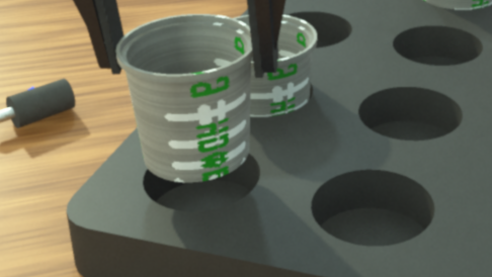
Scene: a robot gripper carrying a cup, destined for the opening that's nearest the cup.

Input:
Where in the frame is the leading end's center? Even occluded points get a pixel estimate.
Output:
[196, 151]

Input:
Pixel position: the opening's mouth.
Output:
[201, 175]

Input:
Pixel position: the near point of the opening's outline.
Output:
[205, 210]

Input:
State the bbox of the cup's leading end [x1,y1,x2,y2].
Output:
[144, 123, 249, 182]

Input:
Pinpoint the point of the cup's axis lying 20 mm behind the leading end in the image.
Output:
[191, 91]

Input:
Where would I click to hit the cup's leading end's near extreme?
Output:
[199, 181]

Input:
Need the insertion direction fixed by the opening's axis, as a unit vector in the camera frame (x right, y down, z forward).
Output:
[0.01, 0.91, 0.41]

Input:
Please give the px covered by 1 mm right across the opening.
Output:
3.4

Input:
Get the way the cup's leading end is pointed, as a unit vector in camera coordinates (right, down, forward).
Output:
[0.02, 0.91, 0.41]

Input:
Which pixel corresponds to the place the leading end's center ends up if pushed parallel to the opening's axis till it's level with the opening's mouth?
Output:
[199, 179]

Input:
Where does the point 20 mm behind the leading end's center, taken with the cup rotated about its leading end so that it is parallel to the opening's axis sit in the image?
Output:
[191, 91]

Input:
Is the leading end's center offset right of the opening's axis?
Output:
No

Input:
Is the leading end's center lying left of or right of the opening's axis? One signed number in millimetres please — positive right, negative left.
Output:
-1

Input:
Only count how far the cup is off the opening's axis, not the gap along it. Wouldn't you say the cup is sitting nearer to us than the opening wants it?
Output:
Yes

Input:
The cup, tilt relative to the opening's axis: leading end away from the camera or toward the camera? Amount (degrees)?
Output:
0°
